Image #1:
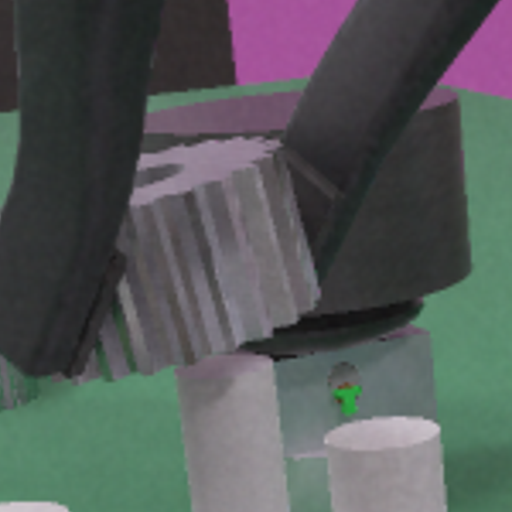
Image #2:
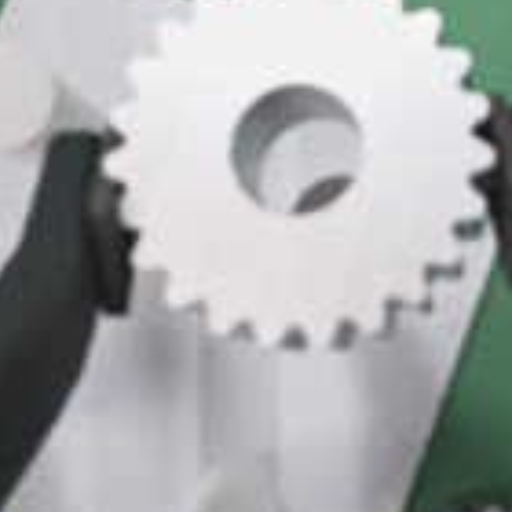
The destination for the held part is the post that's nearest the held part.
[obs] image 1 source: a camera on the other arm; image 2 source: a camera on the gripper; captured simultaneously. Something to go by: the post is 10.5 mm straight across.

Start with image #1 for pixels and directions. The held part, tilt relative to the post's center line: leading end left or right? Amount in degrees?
Right, 8.7°
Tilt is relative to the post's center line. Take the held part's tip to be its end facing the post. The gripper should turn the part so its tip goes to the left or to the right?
So the tip goes to the left.
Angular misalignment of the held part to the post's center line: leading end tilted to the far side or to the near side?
Far side
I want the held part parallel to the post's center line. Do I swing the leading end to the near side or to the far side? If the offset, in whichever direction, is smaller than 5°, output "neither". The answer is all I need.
neither
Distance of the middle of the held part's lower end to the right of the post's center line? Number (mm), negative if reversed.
-4
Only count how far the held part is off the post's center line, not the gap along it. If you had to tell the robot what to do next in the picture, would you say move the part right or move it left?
I'd say move it right.
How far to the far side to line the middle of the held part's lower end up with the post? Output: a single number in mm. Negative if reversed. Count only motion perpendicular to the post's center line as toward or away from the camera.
-2
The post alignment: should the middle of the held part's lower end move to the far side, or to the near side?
Near side
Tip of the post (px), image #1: [223, 366]
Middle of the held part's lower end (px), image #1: [177, 330]
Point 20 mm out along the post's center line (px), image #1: [200, 177]
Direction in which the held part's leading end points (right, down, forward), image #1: [0.22, 0.90, 0.37]
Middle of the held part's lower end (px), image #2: [321, 180]
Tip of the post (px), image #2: [342, 229]
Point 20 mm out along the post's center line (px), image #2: [346, 218]
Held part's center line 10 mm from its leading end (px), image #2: [306, 161]
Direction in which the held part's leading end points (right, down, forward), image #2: [0.11, 0.26, 0.96]
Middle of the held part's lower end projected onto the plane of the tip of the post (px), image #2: [321, 183]
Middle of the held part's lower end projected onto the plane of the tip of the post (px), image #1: [181, 366]
